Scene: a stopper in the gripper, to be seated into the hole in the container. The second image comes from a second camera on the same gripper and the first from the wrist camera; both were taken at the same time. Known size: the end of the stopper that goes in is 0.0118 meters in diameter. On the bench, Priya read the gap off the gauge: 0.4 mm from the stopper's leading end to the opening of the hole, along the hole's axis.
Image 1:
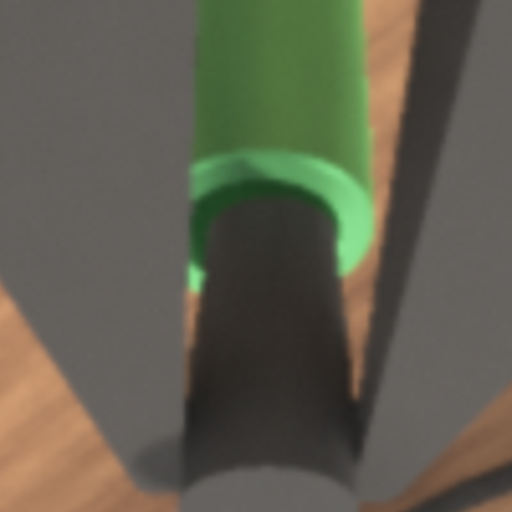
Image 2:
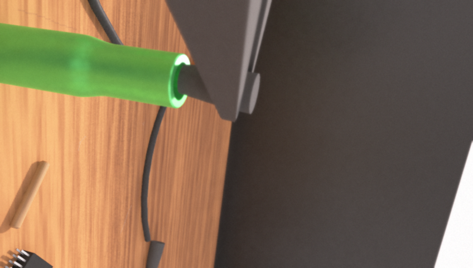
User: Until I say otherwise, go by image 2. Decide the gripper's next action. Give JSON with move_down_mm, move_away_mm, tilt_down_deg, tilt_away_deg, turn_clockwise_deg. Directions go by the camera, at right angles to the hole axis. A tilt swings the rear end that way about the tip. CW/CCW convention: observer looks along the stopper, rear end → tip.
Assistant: {"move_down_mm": 0.9, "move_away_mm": -0.6, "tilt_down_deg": -3, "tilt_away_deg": -1, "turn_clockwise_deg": 0}
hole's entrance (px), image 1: (258, 234)
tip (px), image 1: (272, 236)
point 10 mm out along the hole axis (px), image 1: (259, 343)
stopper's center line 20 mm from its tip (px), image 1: (268, 470)
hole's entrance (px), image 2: (181, 81)
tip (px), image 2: (183, 79)
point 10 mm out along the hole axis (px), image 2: (211, 86)
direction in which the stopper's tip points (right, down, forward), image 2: [-0.96, -0.22, 0.17]
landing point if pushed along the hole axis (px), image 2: (182, 78)
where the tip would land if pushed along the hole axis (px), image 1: (271, 232)
